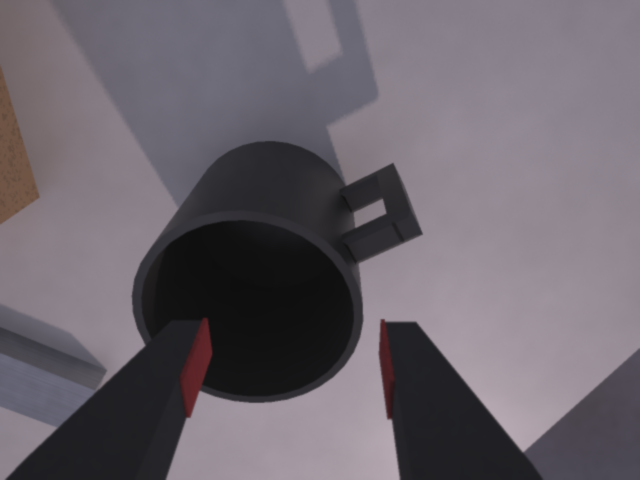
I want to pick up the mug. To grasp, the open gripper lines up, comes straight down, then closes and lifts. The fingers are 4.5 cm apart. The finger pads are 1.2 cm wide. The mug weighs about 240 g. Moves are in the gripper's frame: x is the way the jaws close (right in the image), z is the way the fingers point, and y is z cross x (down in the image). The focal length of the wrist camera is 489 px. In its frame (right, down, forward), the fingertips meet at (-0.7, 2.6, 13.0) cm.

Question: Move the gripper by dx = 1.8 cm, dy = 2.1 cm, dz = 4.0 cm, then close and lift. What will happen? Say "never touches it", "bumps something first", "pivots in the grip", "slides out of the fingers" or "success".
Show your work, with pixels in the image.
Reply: Open fingertips: (290, 314) and (416, 314)
Their height above the table: 9.5 cm
Way in: clear.
Between the pads: nothing. They close 0.6 cm short of it.
Answer: never touches it

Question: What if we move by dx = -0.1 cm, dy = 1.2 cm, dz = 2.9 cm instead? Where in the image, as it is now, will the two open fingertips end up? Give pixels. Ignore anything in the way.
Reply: (231, 311) and (367, 312)

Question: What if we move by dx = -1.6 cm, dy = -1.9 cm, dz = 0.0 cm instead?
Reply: (136, 275) and (316, 275)
